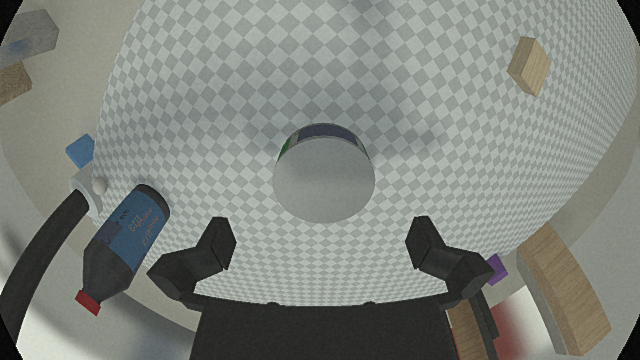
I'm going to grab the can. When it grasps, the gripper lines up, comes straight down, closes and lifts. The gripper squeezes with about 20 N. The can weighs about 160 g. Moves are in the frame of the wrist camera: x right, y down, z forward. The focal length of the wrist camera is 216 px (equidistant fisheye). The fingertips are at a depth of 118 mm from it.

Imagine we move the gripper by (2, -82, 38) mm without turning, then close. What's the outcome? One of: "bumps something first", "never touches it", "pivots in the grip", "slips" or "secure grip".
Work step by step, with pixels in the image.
Open fingertips: (255, 112) and (390, 112)
Their height above the table: 19 mm
Way in: clear.
Between the pads: nothing. They close 6 mm to the side of it.
Answer: never touches it

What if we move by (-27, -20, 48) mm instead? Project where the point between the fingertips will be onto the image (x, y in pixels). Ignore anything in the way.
(286, 191)

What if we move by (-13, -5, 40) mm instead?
(302, 212)

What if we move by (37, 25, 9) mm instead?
(379, 264)

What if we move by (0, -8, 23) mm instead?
(320, 212)
